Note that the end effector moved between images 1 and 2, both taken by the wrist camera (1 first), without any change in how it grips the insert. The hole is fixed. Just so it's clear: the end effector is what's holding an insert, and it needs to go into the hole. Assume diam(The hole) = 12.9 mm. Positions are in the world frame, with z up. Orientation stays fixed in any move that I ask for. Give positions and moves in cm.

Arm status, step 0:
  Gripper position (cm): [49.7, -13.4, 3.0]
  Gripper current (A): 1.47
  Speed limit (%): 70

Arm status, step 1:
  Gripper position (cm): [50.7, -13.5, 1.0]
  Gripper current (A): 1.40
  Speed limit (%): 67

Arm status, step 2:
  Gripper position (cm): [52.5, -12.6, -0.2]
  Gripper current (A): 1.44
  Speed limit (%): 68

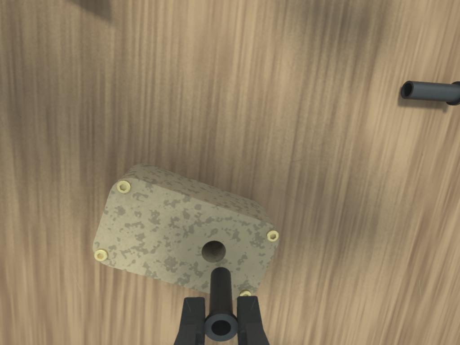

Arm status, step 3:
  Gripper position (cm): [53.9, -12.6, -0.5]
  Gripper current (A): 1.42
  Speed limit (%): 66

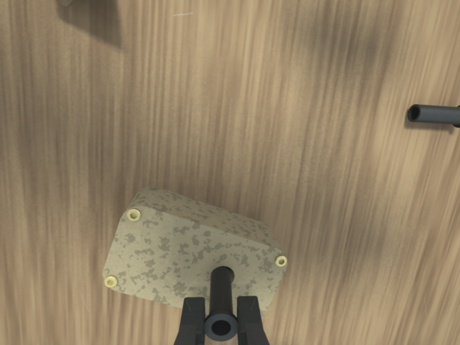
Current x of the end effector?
53.9

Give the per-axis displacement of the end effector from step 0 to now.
[4.2, 0.8, -3.5]
